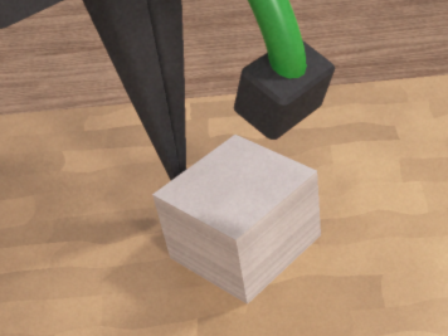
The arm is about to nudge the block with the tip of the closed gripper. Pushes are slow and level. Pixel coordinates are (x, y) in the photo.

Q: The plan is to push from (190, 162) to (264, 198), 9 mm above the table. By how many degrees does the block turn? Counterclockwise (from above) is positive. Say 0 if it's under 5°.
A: -23
